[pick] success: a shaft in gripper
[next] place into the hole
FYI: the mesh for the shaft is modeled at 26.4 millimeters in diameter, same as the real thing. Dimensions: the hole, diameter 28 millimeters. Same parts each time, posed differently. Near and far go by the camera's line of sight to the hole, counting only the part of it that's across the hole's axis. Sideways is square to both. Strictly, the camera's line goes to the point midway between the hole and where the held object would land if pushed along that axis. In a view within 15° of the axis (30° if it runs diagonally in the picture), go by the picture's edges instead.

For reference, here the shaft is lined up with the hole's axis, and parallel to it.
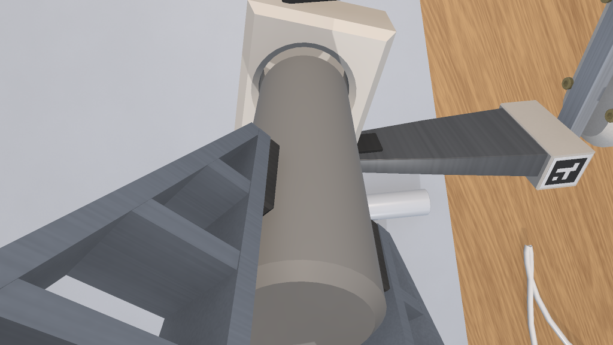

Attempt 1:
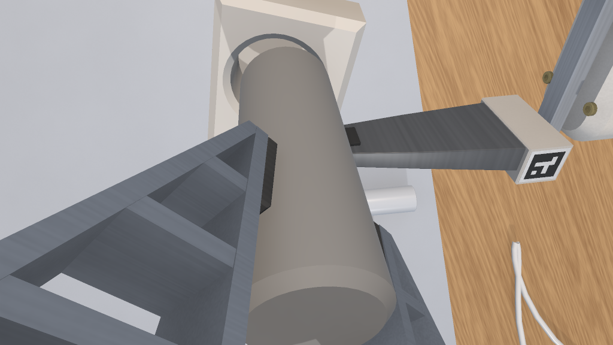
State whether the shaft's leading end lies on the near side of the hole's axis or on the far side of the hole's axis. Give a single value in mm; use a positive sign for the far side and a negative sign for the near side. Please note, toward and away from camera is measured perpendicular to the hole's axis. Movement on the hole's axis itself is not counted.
-1

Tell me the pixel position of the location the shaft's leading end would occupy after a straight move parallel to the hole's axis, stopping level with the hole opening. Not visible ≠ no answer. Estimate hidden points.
(285, 84)

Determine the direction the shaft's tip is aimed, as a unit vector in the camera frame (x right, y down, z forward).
[-0.10, -0.66, 0.74]

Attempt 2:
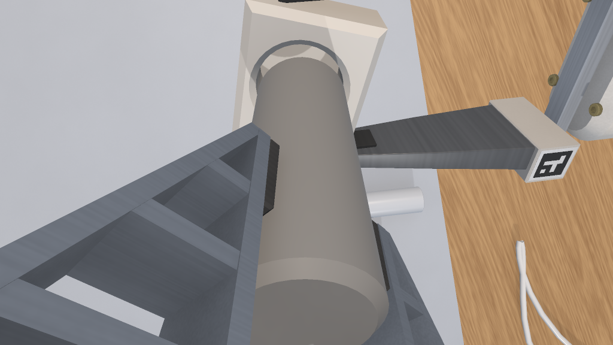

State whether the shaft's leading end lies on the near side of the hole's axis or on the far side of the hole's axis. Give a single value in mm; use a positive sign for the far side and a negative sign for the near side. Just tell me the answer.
0

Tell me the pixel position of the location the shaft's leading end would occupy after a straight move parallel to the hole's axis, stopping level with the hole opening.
(301, 89)

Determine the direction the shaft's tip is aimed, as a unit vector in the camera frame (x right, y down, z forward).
[-0.02, -0.62, 0.79]

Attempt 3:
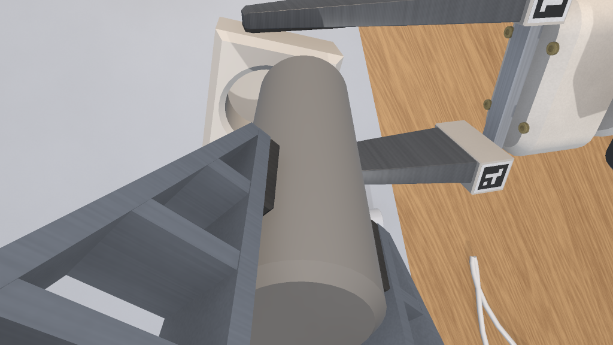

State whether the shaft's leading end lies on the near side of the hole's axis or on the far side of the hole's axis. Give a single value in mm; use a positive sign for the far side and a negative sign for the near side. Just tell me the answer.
-8

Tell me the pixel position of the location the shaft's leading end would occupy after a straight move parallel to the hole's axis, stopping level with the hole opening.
(299, 81)

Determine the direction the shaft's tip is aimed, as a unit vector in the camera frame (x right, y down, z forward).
[0.00, -0.63, 0.78]

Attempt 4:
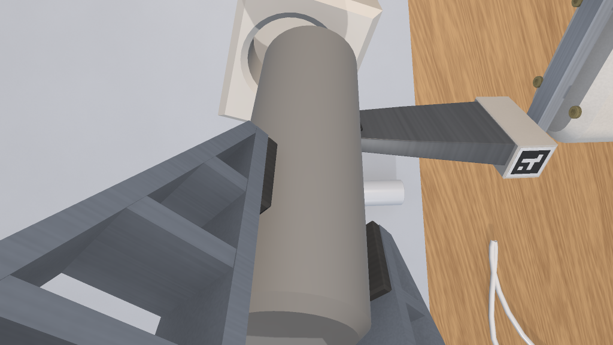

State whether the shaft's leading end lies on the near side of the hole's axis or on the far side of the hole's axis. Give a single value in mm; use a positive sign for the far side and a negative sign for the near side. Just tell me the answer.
-5

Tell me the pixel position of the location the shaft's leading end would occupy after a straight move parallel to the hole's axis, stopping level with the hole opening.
(310, 50)

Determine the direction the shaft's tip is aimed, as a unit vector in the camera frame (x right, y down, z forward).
[0.05, -0.77, 0.64]

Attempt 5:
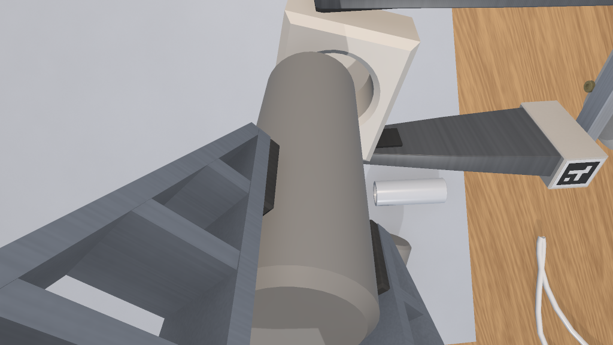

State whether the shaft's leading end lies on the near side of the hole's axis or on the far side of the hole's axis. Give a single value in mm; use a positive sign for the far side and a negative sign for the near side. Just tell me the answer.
-7

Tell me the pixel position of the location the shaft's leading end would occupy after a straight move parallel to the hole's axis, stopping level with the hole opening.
(312, 75)

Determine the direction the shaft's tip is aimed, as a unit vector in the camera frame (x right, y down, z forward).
[0.04, -0.65, 0.76]

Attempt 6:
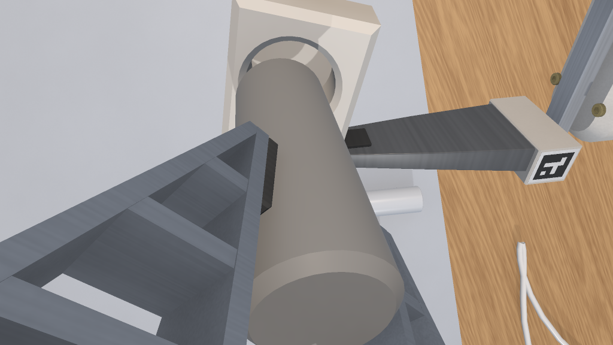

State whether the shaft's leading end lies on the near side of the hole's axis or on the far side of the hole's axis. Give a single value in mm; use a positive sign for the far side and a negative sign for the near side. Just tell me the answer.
2

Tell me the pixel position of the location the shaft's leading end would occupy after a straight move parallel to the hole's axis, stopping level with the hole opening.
(279, 94)

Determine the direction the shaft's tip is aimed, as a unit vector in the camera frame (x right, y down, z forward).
[-0.14, -0.60, 0.79]

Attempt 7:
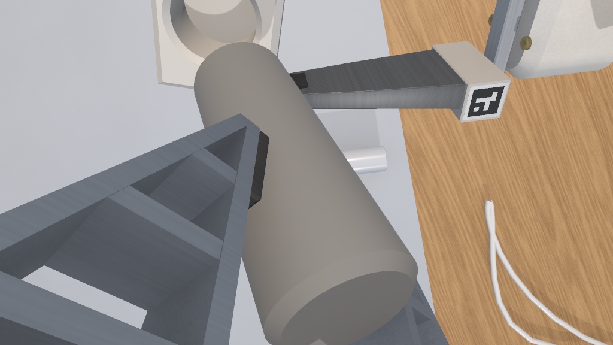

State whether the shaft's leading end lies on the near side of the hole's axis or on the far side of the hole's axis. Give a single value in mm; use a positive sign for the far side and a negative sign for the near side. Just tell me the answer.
3

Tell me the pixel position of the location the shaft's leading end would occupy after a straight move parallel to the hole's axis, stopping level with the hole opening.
(250, 51)

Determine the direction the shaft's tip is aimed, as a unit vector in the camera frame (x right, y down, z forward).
[-0.35, -0.64, 0.68]
